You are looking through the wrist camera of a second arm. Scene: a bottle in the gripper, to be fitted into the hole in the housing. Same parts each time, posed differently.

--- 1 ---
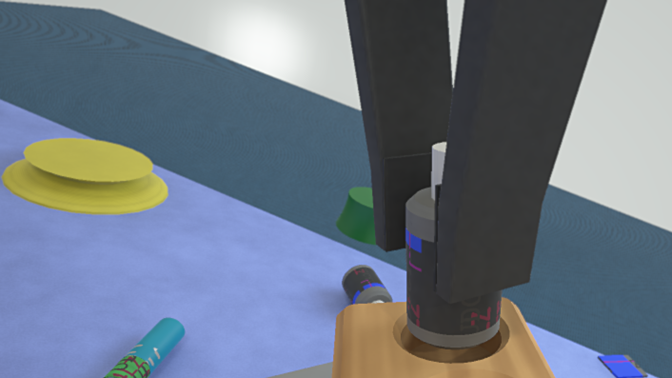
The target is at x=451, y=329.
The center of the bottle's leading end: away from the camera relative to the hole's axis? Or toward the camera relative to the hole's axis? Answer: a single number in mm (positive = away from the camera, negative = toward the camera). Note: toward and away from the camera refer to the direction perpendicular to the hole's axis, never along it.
0
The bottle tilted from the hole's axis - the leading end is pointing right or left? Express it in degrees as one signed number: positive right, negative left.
0
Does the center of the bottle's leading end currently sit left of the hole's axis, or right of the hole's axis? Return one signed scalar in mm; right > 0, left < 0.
0

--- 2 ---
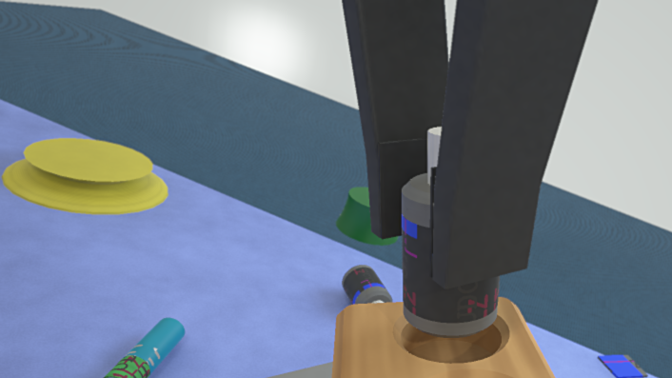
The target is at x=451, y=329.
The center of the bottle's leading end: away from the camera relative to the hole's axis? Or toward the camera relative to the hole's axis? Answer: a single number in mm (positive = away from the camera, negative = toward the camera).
0
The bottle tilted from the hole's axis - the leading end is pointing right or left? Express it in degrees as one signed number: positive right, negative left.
0
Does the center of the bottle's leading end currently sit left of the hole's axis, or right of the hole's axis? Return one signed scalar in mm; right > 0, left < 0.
0

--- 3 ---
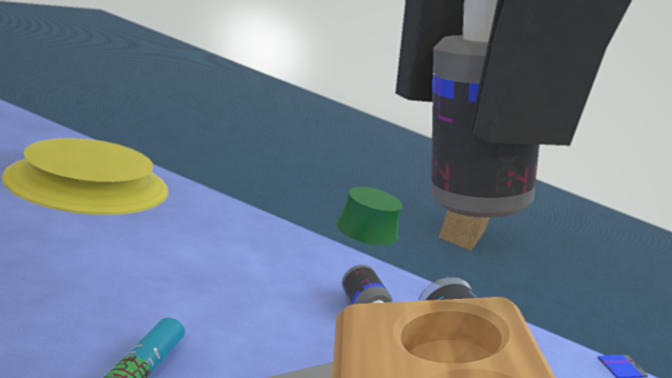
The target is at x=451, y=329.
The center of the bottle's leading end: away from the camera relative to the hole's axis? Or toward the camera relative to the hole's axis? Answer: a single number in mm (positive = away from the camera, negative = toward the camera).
1
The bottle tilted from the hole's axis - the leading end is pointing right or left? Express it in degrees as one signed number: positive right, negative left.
-1
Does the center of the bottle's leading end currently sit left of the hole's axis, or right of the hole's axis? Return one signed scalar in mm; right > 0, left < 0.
6

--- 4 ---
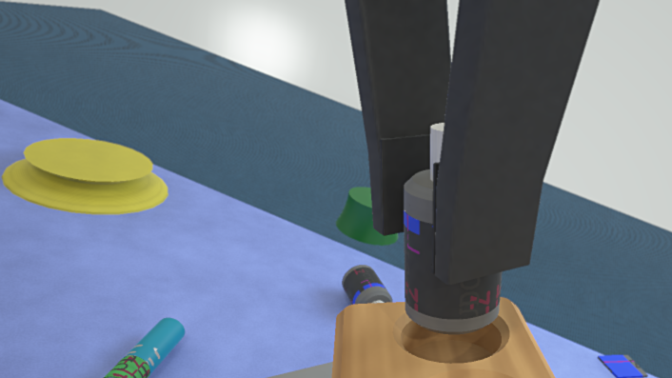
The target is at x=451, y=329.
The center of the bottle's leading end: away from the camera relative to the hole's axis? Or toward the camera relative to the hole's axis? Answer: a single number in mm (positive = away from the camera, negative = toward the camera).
0
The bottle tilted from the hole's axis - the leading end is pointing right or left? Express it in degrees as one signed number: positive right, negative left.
0
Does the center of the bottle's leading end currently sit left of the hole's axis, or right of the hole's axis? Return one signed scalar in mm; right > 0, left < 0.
0

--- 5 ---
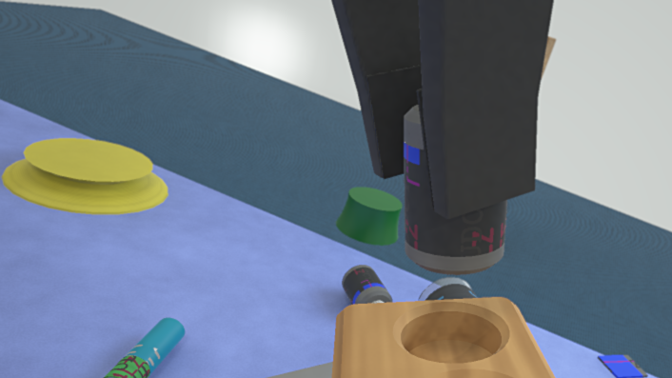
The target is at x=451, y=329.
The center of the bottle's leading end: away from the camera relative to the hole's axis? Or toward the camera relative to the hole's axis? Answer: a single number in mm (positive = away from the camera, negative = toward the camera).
0
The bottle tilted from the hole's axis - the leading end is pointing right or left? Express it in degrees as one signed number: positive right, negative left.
0
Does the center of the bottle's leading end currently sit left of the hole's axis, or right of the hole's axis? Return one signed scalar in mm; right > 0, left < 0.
0

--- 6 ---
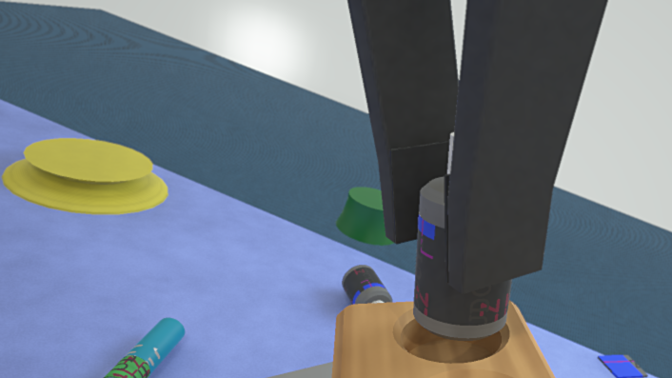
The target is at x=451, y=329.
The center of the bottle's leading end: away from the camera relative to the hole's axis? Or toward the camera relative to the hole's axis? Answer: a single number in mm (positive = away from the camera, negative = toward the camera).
0
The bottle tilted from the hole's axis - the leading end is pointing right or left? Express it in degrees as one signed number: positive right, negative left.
-3
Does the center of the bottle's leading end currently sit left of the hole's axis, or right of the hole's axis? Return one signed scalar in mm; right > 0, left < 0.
2

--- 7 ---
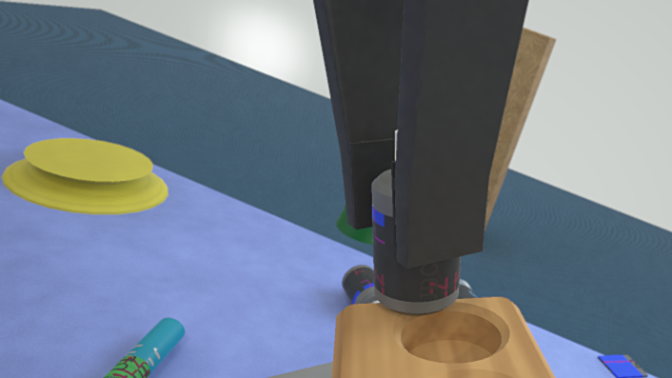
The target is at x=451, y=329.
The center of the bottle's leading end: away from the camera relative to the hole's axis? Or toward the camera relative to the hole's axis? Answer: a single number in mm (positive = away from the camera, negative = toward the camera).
17
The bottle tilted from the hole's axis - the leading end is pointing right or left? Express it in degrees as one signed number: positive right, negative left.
-1
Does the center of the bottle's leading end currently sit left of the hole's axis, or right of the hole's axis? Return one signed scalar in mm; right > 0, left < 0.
-10

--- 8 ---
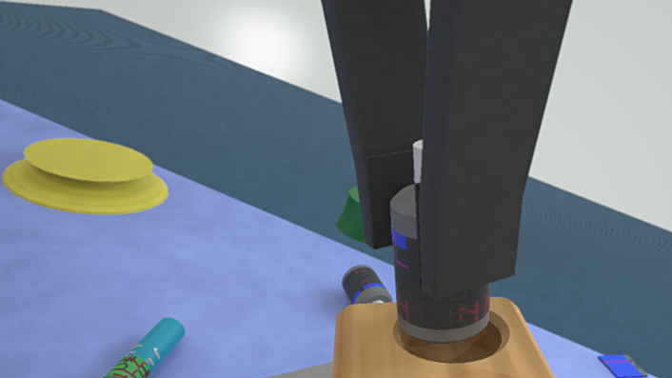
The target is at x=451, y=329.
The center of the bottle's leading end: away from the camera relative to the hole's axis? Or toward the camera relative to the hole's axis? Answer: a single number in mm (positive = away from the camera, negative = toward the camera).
3
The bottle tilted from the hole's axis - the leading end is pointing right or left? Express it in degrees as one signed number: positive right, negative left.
2
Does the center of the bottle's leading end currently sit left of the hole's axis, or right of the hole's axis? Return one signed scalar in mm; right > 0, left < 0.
-2
